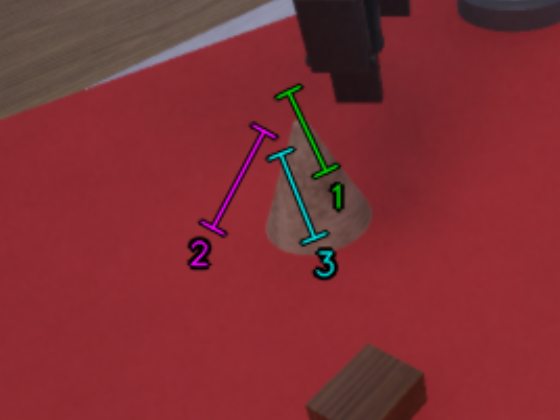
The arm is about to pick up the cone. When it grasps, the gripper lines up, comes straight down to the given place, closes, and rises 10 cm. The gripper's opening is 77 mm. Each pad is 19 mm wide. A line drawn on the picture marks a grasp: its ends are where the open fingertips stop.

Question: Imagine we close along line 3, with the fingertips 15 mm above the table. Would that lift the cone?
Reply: Yes
